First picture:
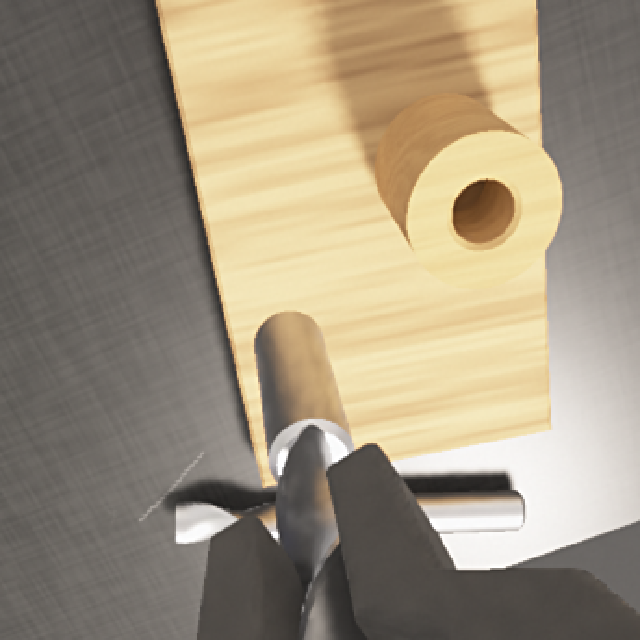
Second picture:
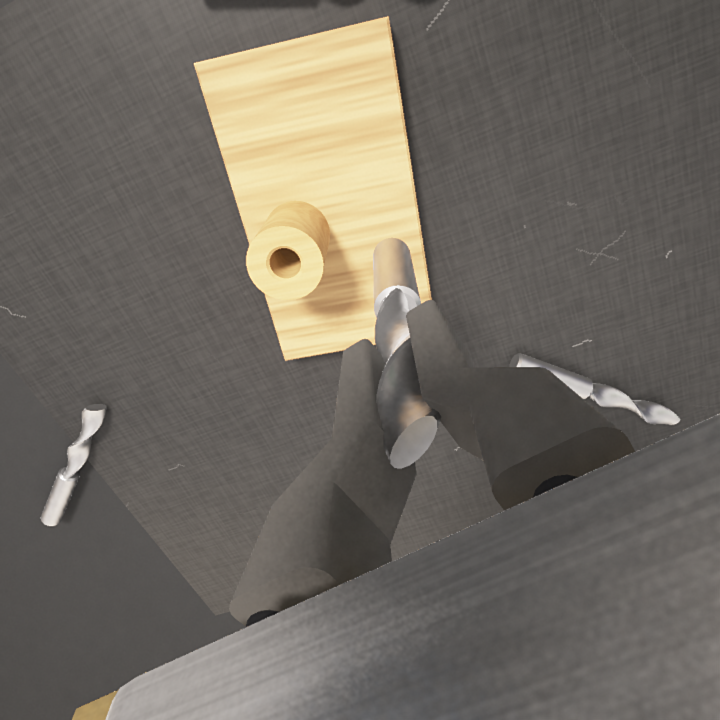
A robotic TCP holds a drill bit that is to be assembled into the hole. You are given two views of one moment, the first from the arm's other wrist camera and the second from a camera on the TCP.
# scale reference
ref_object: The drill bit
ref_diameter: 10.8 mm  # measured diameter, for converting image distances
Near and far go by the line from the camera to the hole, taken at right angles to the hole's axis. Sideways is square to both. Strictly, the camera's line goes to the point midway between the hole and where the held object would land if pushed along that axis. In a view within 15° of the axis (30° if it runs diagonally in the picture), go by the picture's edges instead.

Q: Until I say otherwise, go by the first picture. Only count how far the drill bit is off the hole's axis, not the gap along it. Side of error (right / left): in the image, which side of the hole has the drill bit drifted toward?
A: Left
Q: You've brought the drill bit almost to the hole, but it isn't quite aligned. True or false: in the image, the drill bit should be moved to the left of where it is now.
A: False
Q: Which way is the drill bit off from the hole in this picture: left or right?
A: left
